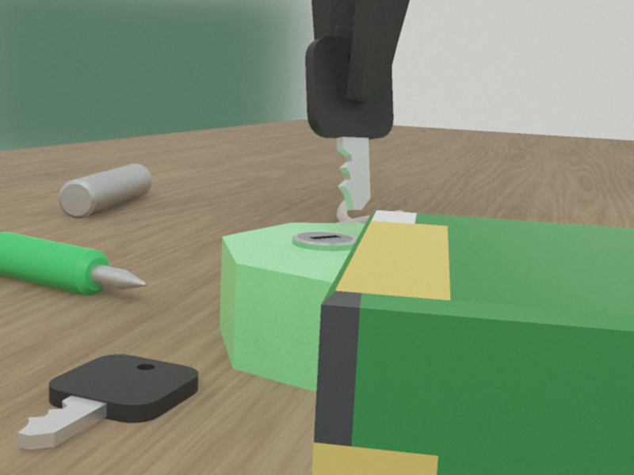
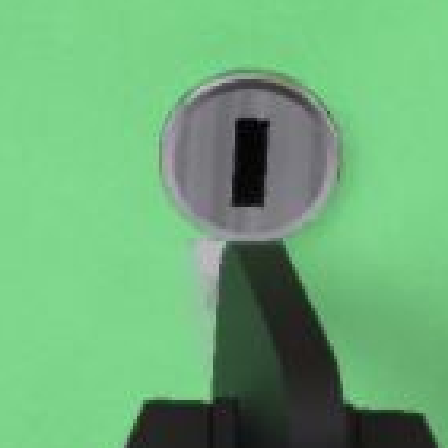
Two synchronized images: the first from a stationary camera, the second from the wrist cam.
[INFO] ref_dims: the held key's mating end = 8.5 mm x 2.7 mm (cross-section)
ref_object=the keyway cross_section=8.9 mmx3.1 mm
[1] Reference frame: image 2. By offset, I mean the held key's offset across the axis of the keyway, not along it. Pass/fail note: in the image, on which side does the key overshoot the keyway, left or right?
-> Left
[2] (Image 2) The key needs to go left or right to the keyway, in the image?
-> Right
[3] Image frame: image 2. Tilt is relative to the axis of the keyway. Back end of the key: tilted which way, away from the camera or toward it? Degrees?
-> Away from the camera, 2°
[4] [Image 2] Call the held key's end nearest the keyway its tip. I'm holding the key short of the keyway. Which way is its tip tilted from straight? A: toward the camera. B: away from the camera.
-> A
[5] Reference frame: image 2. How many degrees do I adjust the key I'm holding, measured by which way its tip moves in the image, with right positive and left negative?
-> 11°
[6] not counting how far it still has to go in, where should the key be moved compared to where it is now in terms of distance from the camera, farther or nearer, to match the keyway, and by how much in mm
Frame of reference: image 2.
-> nearer, 6 mm
